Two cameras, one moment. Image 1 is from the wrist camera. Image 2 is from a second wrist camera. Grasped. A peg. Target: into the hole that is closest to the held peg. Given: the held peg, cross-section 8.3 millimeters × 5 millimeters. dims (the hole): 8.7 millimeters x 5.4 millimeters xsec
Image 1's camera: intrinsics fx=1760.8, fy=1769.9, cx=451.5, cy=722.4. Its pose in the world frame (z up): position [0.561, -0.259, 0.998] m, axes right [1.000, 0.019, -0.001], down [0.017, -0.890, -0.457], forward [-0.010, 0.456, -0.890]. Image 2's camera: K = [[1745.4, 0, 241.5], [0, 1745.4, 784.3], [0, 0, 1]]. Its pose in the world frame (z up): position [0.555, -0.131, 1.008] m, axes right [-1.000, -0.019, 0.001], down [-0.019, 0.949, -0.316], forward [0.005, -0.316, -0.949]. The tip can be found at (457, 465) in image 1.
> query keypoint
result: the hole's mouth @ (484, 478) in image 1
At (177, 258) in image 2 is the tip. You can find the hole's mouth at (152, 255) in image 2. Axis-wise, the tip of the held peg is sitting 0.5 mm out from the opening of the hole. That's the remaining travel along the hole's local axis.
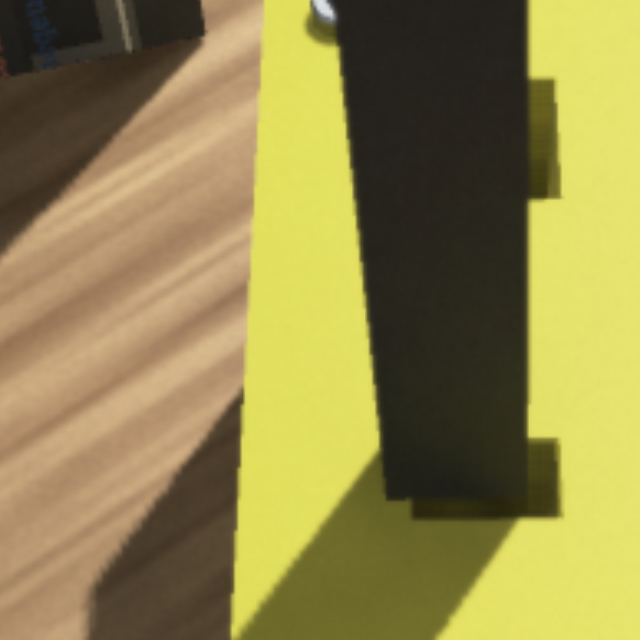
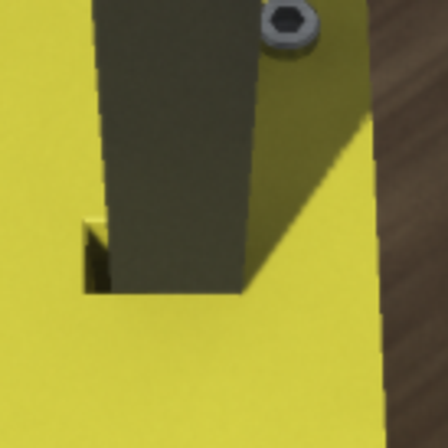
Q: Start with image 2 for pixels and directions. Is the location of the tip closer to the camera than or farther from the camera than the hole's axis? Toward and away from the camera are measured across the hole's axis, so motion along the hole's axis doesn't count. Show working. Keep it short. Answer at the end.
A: Image 2: tip at (177, 258), hole at (152, 255)
Image 1: tip at (457, 465), hole at (484, 478)
Let g be the gap along the axis, d the offset away from image 2's camera, and s the offset to the right in image 2
s ≈ 1.6 mm
In image 2 it looks -0.3 mm out along the axis: 0.58 g + 0.82 d - 0.01 s = -0.3
In image 1 it looks 0.7 mm out along the axis: 0.57 g - 0.81 d - 0.08 s = 0.7
Solving: g = 0.5 mm, d = -0.7 mm
So: Closer

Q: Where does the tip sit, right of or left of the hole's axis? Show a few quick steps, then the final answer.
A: Tip at (177, 258), hole at (152, 255)
Gap along the axis ≈ 0.5 mm
Pushed straight in, it lands at (177, 263)
Its miss has a component of 24.3 px right
Scale that way ≈ 15.56 px/mm
Offset = 24.3 / 15.56 = 1.6 mm
So: Right

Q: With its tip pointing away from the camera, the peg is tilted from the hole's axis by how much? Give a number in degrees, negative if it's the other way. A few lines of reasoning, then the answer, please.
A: If it were straight, the peg would be seen about 35° from end-on
It's seen about 31° from end-on
Its top leans 35 - 31 = 4° closer to the camera, so its tip points farther from the camera
So: 4

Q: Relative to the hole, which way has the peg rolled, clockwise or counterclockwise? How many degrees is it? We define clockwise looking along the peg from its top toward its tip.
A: Clockwise, 1°

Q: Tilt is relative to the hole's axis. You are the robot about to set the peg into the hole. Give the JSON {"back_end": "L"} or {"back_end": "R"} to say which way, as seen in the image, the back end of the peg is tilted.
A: {"back_end": "R"}

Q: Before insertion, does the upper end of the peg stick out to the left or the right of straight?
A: right
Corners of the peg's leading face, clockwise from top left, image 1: (387, 434), (526, 431), (528, 497), (385, 500)
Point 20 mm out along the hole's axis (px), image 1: (490, 240)
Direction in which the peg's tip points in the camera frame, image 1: [0.04, 0.53, 0.85]
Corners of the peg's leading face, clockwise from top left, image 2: (113, 222), (242, 224), (242, 295), (111, 292)
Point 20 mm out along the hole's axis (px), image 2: (135, 29)
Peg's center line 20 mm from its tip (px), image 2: (177, 57)
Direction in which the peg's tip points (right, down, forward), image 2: [-0.04, 0.24, 0.97]
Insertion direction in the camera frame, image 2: [0.00, 0.32, 0.95]
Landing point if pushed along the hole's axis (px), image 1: (457, 470)
